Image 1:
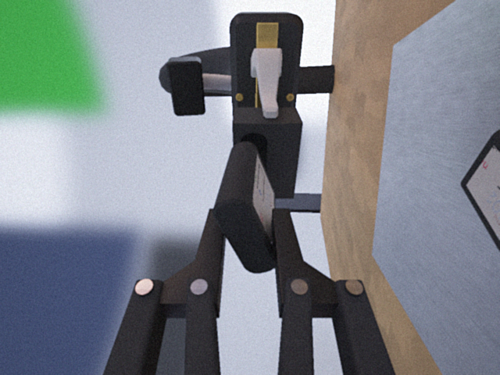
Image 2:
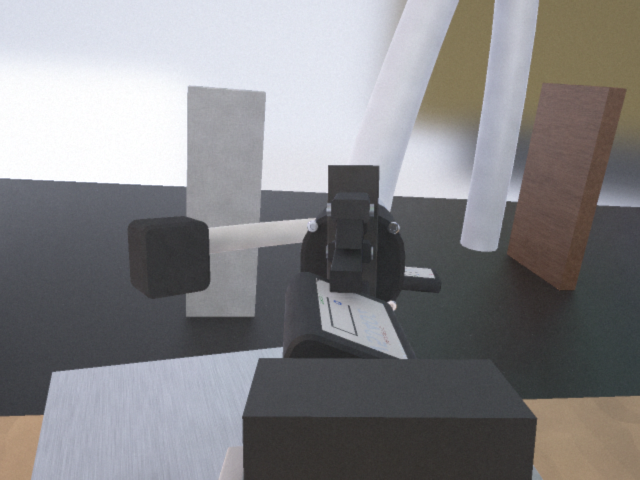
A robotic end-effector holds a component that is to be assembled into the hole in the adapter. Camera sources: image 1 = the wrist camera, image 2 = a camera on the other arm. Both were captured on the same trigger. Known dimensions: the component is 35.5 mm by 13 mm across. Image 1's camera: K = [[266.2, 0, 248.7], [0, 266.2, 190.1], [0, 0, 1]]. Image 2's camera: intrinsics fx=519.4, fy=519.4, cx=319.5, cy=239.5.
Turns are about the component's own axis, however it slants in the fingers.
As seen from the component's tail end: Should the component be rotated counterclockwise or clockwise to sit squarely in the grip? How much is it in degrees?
22° clockwise
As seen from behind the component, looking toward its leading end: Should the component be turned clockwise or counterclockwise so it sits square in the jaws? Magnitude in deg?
22° clockwise
